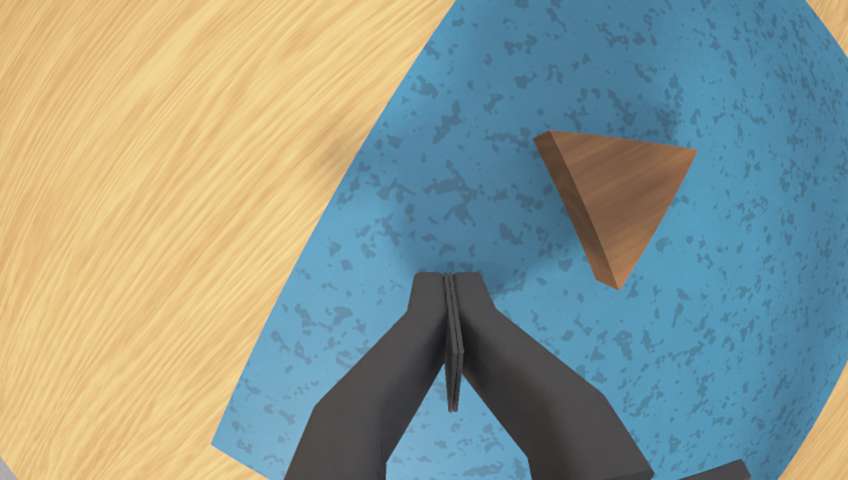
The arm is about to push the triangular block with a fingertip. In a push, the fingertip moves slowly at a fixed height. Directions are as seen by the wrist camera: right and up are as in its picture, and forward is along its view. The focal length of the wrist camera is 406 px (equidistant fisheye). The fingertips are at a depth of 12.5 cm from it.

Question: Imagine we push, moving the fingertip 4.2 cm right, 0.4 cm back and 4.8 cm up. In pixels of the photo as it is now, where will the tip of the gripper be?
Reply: [576, 150]

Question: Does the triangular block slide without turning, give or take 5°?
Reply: No.
